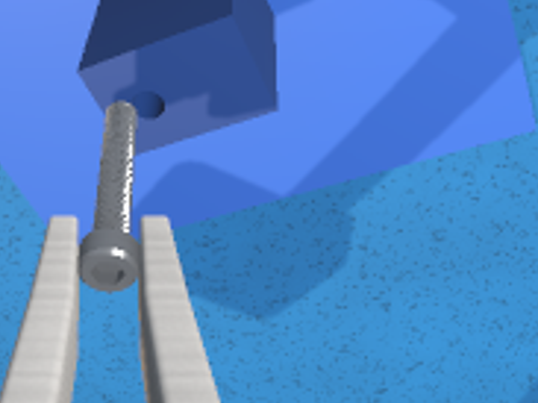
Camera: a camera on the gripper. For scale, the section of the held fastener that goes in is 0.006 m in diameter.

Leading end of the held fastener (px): (121, 113)
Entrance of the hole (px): (148, 105)
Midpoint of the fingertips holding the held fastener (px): (108, 253)
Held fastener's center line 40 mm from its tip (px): (108, 264)
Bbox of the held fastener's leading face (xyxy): [106, 100, 136, 126]
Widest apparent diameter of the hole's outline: 34 px
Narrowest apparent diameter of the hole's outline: 28 px
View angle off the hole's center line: 36 deg
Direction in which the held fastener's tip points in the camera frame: [0.06, -0.73, 0.68]
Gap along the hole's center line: 3.3 mm
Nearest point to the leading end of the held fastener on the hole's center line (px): (146, 115)
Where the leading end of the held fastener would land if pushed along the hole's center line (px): (123, 103)
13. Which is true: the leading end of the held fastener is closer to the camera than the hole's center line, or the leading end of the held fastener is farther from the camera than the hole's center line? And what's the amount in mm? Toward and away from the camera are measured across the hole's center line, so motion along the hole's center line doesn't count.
Farther, 0.7 mm
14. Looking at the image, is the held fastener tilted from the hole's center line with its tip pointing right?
No
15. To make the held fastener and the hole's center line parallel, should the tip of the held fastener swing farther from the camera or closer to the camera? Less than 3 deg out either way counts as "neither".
neither
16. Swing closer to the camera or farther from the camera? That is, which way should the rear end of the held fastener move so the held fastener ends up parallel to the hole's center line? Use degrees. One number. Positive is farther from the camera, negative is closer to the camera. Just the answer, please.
2
